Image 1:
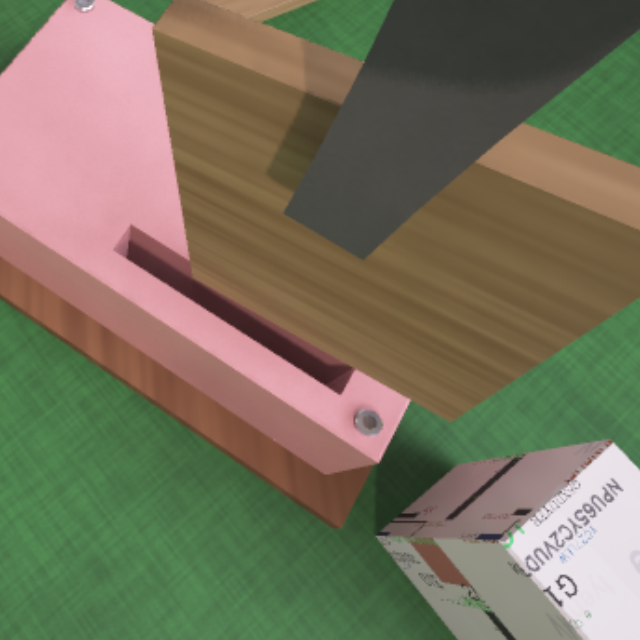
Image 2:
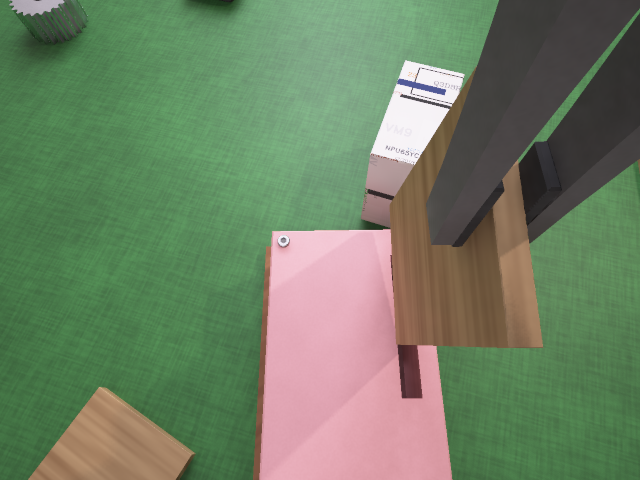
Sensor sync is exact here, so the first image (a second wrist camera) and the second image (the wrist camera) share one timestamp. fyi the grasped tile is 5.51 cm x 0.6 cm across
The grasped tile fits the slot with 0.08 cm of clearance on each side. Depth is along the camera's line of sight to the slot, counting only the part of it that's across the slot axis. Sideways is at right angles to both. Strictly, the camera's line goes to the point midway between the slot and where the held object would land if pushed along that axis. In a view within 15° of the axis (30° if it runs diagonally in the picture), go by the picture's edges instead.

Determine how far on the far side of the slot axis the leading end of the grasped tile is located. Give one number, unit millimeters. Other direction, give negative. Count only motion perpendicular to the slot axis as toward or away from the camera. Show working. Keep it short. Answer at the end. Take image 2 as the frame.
Image 2: lower end at (400, 271), slot at (405, 321)
Image 1: lower end at (319, 332), slot at (230, 305)
Let g be the gap along the axis, d the offset away from image 2's camera, and s the offset to the right in image 2
s ≈ -11.4 mm
In image 2 it looks 13.9 mm out along the axis: 0.28 g + 0.95 d + 0.12 s = 13.9
In image 1 it looks 4.8 mm out along the axis: 0.33 g - 0.53 d - 0.78 s = 4.8
Solving: g = 9.1 mm, d = 13.4 mm
=> 13.4
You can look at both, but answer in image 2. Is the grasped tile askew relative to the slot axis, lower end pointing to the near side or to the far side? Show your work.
If it were straight, the grasped tile would be seen about 22° from end-on
It's seen about 17° from end-on
Its tail end leans 22 - 17 = 5° to the near side, so its lower end points to the far side
=> far side
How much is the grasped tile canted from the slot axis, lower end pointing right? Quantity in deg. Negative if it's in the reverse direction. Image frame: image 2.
-9
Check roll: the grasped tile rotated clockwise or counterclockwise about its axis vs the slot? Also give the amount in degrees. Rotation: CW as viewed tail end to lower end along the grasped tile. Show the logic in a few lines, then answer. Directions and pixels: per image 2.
Across its lower end, its midline runs from (396, 205) to (403, 344)
Matched to the slot, that would run from (396, 205) to (403, 344)
So it's rolled about 0°
=> 0 deg
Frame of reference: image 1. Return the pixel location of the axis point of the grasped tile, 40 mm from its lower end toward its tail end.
(344, 258)
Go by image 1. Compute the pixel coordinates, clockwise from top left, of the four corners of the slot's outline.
(130, 224), (357, 365), (340, 395), (112, 249)
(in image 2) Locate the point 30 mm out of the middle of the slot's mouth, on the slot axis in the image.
(421, 300)
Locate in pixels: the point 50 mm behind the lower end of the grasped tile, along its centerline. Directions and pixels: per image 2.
(445, 239)
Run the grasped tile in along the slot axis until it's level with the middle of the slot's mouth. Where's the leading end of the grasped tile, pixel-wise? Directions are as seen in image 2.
(396, 279)
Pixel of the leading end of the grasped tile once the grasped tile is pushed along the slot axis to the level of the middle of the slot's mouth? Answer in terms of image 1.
(306, 343)
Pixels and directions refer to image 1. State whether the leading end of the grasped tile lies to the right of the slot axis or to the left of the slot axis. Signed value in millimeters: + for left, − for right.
-15.5
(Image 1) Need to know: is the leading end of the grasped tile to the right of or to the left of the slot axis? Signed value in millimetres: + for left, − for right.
-15.5
